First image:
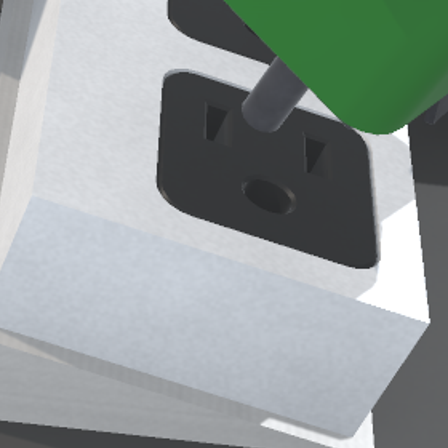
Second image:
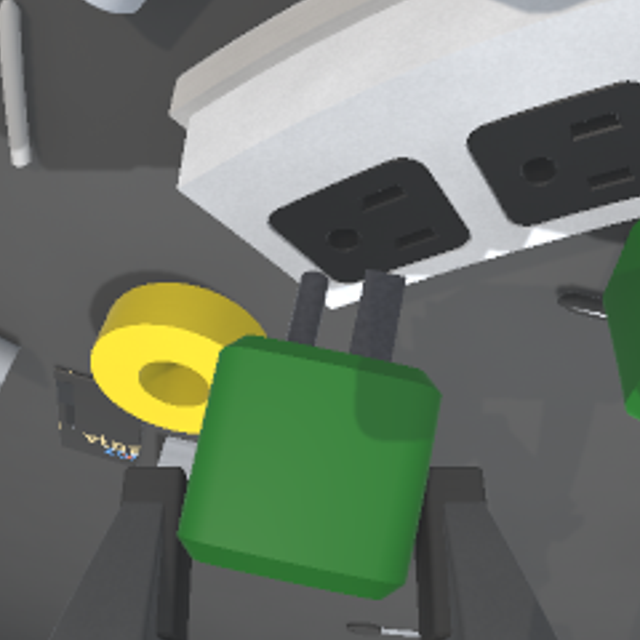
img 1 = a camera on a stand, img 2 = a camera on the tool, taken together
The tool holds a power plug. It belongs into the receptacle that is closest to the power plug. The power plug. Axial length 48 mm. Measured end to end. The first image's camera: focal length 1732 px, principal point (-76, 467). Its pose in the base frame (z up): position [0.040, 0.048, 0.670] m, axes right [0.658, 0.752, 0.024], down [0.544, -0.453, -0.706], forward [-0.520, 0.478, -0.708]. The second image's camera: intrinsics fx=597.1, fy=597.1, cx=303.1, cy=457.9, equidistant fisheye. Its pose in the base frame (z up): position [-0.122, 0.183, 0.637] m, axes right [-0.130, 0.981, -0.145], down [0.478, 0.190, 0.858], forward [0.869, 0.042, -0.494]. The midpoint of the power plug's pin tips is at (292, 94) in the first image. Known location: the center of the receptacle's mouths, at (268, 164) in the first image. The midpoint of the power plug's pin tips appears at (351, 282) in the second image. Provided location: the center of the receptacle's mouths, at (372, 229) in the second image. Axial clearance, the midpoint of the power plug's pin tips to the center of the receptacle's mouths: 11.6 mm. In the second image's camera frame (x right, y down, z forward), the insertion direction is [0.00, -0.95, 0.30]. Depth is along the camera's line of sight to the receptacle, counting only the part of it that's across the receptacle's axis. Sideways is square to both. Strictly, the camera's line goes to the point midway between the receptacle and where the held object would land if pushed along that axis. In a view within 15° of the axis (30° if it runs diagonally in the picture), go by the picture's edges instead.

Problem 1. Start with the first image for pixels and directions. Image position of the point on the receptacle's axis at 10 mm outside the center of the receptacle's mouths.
(305, 95)

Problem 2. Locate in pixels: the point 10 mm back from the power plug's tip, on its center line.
(335, 36)

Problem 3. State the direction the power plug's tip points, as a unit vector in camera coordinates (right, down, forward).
[-0.27, 0.42, 0.87]

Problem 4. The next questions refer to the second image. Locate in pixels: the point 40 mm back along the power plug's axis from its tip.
(300, 524)

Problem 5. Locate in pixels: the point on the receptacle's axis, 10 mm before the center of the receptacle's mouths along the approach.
(375, 275)

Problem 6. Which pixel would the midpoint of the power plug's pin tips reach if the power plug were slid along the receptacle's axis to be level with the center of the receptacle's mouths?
(348, 228)

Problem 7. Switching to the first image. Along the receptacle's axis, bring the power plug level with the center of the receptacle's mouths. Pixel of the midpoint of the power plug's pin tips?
(249, 175)

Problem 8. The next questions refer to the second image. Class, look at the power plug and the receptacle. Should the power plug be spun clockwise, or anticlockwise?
anticlockwise

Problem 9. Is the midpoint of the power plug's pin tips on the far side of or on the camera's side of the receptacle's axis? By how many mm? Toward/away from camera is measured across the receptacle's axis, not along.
camera's side, 1 mm

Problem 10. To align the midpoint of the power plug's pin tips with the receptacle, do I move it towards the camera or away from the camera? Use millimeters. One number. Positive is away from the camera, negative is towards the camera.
+1

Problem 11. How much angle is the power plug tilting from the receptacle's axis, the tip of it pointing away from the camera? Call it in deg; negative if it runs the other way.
-10

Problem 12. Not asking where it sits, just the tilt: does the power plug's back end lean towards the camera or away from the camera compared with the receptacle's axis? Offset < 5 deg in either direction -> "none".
away

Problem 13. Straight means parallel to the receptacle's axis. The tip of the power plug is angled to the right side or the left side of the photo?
It is angled to the right side.

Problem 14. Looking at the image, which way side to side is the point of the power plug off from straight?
Right
